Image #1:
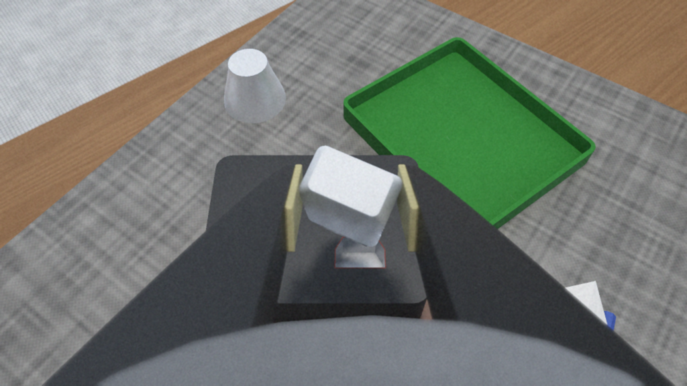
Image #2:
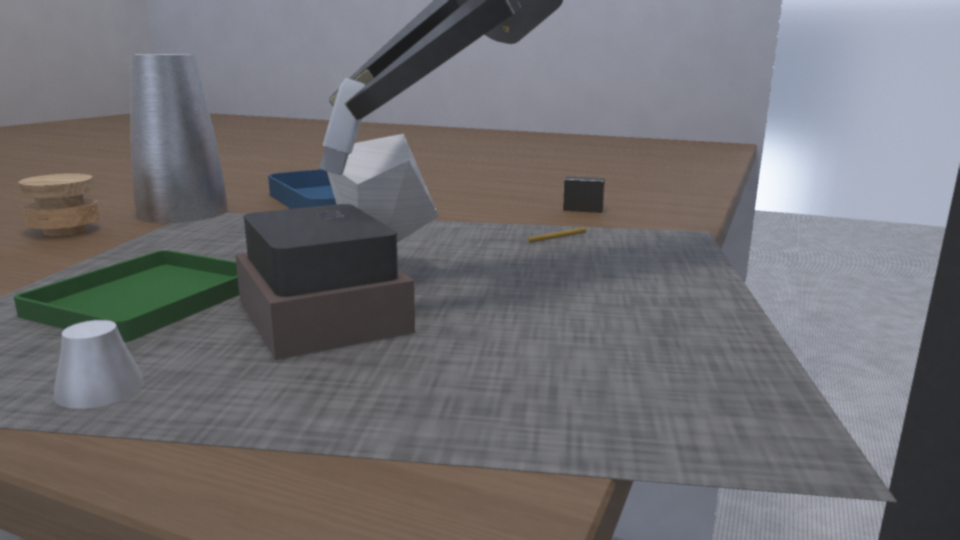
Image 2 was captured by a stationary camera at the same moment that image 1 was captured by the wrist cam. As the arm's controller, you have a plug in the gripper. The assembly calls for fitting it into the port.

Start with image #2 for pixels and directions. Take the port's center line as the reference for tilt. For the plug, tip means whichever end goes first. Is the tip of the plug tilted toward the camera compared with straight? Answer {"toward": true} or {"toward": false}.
{"toward": true}

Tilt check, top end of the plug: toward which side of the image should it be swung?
Left

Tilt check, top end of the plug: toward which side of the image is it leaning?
Right

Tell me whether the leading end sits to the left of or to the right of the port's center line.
right

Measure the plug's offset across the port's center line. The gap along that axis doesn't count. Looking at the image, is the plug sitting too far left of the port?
No

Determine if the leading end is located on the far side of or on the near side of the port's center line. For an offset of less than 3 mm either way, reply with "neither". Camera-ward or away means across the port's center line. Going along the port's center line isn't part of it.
near side

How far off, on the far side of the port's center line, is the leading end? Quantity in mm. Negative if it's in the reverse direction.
-4.1

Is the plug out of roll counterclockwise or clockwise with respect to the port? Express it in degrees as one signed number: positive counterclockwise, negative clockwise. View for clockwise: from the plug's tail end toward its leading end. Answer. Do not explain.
-24

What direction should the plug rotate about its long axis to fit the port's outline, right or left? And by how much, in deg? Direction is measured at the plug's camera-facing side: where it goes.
24° right
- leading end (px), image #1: (349, 219)
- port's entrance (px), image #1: (360, 252)
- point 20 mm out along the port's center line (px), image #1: (361, 227)
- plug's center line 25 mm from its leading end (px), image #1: (349, 205)
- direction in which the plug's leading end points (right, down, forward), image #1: [0.00, 0.22, 0.97]
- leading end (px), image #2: (331, 171)
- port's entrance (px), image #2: (330, 214)
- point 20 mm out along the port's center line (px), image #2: (328, 182)
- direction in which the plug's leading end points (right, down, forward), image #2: [-0.31, 0.94, 0.14]
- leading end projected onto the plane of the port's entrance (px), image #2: (333, 216)
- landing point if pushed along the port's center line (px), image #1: (348, 254)
